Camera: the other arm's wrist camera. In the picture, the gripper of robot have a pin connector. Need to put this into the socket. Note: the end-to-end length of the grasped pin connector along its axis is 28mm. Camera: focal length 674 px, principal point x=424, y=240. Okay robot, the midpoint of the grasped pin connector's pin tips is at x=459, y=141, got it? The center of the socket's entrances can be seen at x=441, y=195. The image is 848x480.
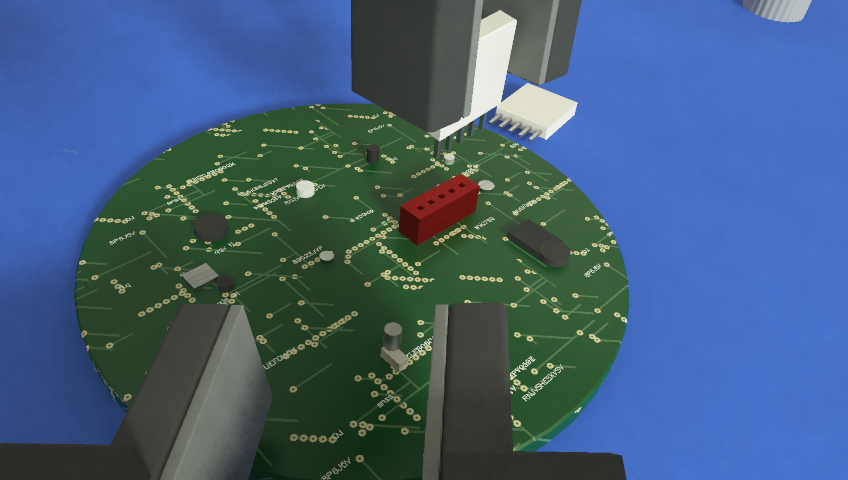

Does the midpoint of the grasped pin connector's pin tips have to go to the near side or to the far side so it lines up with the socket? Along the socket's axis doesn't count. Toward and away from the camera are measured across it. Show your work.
Bottom at x=459, y=141, socket at x=441, y=195
Gap along the axis ≈ 16.9 mm
Pushed straight in, it lands at x=450, y=202
Its miss has a component of 5.8 px to the near side
Scale that way ≈ 2.59 px/mm
Offset = 5.8 / 2.59 = 2.2 mm
Answer: far side

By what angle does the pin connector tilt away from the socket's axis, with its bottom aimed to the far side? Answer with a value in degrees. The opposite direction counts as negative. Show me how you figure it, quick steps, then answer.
If it were straight, the pin connector would be seen about 57° from end-on
It's seen about 47° from end-on
Its top leans 57 - 47 = 10° to the near side, so its bottom points to the far side
Answer: +10

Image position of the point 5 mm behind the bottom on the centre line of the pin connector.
x=461, y=124

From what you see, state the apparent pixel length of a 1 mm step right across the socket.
4.2

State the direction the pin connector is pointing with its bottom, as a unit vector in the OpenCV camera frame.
[-0.07, 0.62, 0.78]

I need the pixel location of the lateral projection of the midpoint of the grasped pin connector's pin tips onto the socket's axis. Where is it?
x=449, y=134

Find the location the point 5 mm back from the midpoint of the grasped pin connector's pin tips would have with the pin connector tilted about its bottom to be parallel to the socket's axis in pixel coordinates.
x=462, y=122

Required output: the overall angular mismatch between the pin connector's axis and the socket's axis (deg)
10°
